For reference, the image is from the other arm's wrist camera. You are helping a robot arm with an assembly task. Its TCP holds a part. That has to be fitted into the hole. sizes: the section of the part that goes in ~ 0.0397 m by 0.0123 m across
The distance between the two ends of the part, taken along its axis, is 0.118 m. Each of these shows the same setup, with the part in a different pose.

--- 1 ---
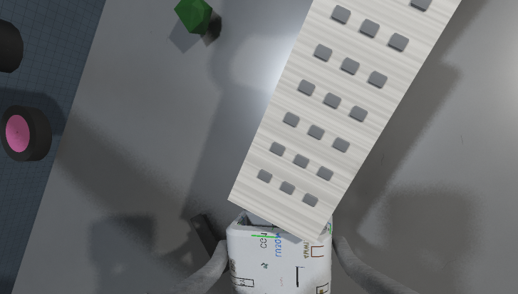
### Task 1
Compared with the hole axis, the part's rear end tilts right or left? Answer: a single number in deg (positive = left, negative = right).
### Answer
-26

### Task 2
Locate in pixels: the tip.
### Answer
[273, 215]

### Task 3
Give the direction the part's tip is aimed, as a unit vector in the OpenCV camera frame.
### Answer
[-0.42, 0.85, 0.32]

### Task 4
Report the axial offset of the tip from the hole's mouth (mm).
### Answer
10.9 mm

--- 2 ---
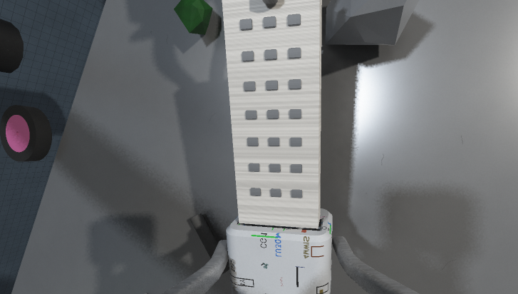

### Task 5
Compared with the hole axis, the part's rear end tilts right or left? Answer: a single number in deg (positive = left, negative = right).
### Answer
0

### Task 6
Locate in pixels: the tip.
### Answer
[280, 220]

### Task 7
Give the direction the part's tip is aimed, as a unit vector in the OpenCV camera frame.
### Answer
[0.03, 0.97, 0.25]

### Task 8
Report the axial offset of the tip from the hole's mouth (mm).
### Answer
0.2 mm
